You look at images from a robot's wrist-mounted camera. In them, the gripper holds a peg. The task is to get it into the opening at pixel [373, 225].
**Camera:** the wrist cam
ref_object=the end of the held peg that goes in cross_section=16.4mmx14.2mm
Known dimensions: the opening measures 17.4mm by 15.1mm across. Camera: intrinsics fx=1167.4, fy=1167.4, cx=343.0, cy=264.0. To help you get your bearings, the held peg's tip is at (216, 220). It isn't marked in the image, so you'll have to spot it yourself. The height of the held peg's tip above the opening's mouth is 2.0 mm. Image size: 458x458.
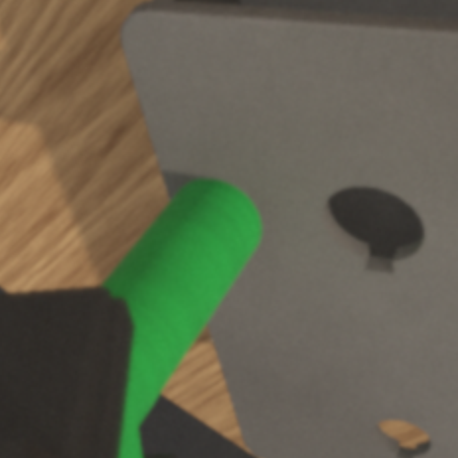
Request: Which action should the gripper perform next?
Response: Tilt the peg's rear end 5 degrees right and 14 degrees to the far side, pivoting on its tip. Twist it 2 degrees counterclockwise, as seen from its rear end. Move the peg 21.1 mm right and 10.5 mm to the near side. Then slide it straight in.
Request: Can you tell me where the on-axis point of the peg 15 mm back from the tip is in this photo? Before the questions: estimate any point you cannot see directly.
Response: (176, 274)
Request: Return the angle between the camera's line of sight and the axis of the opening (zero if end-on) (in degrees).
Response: 48
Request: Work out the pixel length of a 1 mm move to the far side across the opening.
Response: 4.7
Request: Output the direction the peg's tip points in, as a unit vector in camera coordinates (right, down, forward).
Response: [0.28, -0.52, 0.81]
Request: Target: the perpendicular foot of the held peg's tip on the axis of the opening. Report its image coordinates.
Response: (369, 234)
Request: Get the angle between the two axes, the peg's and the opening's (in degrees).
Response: 15
